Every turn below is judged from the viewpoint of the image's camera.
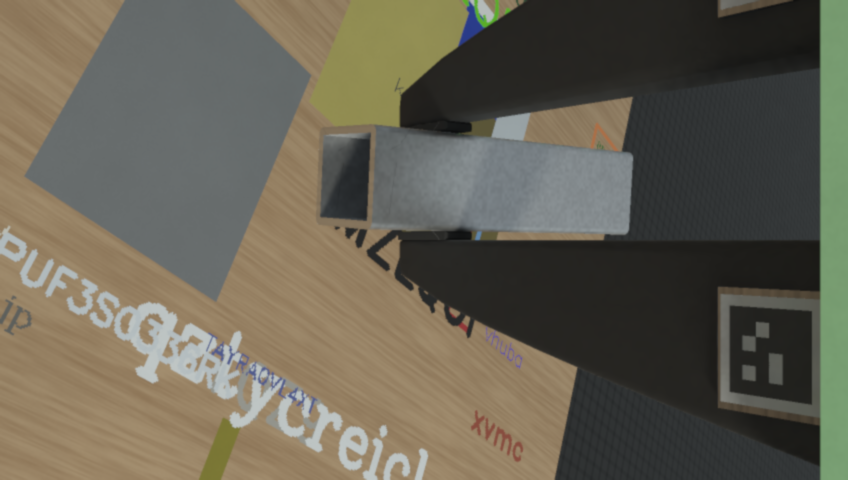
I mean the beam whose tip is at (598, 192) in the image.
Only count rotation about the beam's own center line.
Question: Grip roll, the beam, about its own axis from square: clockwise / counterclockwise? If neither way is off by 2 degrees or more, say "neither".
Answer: Clockwise
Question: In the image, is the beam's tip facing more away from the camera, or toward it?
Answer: Away
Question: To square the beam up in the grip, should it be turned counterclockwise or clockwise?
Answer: Counterclockwise
